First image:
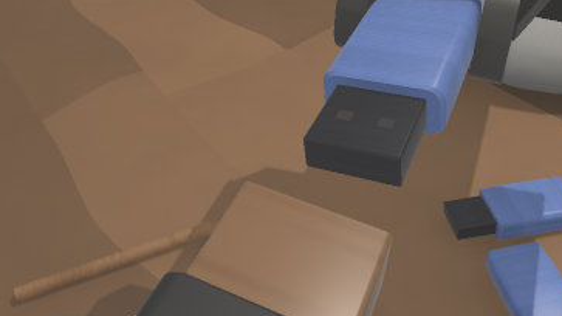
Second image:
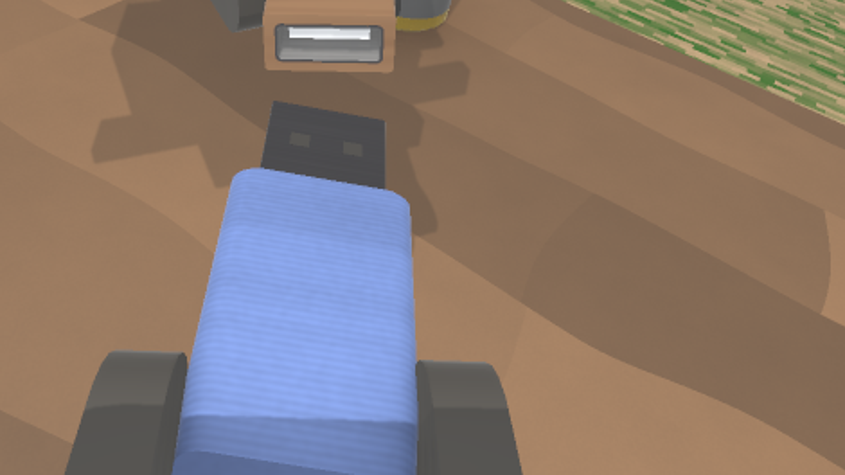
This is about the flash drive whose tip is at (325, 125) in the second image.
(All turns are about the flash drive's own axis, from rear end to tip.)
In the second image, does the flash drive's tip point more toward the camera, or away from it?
away

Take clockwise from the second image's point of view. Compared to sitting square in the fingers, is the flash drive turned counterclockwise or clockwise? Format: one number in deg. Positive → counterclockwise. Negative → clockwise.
-8

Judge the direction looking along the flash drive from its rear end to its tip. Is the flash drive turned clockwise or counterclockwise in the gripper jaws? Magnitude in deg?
8° clockwise

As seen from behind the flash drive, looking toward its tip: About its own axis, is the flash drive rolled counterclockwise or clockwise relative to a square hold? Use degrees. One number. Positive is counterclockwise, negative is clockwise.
-8

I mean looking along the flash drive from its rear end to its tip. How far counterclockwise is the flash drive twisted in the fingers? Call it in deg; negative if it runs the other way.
-8
